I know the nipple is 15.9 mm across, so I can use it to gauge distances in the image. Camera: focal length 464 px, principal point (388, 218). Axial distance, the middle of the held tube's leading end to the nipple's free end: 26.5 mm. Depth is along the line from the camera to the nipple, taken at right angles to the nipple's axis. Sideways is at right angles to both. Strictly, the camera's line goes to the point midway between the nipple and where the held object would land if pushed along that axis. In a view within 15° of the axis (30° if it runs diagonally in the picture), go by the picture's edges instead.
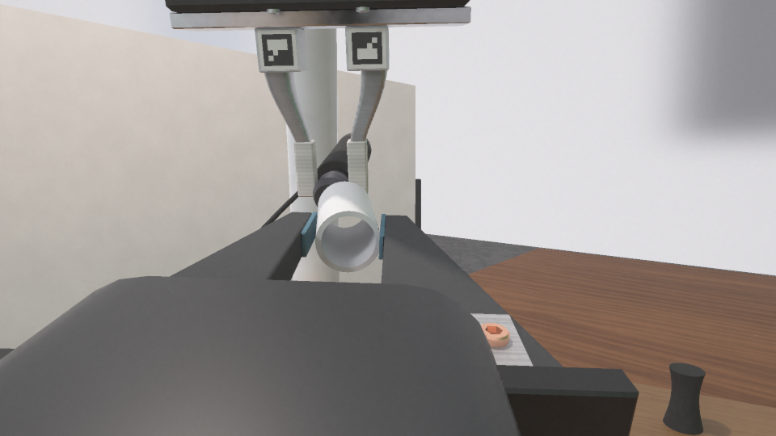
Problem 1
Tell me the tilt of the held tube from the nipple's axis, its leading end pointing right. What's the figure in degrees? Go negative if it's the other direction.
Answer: -7.4

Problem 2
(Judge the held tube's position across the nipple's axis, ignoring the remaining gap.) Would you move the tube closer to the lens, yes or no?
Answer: No

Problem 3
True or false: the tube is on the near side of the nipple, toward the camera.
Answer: True

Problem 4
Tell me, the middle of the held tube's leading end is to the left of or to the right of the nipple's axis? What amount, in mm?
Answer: Right, 7.0 mm

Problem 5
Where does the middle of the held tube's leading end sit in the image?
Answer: (344, 206)

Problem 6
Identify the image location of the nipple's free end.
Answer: (328, 198)

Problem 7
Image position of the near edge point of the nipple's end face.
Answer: (334, 185)

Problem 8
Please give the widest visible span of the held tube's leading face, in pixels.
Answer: 53 px

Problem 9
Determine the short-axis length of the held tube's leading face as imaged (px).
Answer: 50 px

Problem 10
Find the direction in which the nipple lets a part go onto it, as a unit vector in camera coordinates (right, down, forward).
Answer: [0.01, -0.30, 0.95]

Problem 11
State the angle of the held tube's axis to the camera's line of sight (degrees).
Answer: 17.0°

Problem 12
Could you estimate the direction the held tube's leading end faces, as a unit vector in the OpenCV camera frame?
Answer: [-0.12, -0.31, 0.94]

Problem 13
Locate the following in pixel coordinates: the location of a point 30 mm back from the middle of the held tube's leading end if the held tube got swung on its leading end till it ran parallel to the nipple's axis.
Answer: (334, 233)

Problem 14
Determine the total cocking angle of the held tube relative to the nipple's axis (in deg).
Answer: 7.8°
